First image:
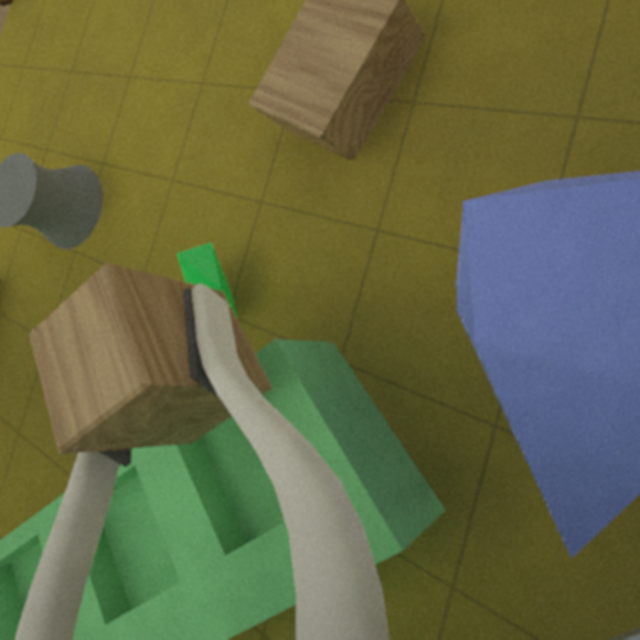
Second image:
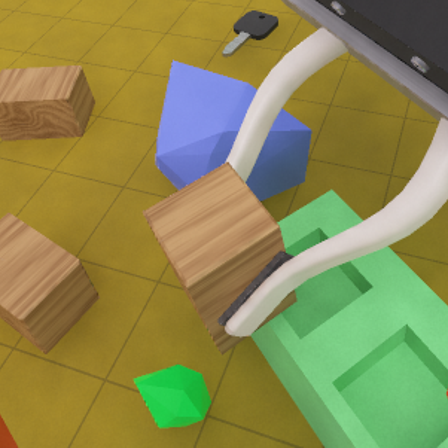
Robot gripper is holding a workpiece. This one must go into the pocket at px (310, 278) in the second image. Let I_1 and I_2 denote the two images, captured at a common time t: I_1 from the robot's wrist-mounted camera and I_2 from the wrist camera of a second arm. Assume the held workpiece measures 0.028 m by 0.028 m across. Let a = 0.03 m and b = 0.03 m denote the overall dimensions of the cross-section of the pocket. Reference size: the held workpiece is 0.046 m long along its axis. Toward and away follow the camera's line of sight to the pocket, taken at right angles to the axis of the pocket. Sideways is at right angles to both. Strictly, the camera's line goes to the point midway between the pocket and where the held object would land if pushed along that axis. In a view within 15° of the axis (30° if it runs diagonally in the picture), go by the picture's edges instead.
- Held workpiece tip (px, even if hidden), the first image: (209, 366)
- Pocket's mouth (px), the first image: (239, 466)
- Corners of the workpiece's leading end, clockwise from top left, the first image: (158, 348), (223, 296), (270, 387), (194, 438)
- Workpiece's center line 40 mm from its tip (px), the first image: (100, 357)
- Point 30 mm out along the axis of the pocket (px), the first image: (169, 487)
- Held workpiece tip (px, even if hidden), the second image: (238, 294)
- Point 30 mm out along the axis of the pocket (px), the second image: (306, 226)
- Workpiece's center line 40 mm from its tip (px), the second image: (213, 228)
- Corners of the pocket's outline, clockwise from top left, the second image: (250, 271), (319, 227), (373, 287), (300, 339)
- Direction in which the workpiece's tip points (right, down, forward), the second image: [0.11, 0.71, 0.70]
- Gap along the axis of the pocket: 4.0 mm
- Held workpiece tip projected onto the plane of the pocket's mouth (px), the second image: (239, 300)
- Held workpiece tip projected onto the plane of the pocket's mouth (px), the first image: (217, 365)

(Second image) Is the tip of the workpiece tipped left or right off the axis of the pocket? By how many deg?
Right, 4°

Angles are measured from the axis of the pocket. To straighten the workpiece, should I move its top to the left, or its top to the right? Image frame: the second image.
Top to the right

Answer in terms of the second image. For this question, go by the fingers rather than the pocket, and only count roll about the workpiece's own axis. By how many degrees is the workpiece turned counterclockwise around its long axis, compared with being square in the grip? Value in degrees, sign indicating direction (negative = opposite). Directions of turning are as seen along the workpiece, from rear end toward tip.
0

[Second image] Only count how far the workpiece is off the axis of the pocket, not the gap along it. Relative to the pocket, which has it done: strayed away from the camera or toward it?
toward

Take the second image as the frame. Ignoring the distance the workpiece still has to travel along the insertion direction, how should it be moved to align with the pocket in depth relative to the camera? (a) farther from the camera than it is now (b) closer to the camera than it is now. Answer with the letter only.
a

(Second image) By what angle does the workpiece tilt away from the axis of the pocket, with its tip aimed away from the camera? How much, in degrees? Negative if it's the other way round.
+3

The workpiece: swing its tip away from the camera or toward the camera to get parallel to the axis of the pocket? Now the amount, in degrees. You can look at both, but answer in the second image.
Toward, 3°

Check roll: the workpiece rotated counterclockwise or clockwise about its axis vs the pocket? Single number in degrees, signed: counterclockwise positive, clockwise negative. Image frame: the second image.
-1

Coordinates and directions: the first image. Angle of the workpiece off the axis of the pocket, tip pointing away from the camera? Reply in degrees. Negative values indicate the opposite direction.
-3
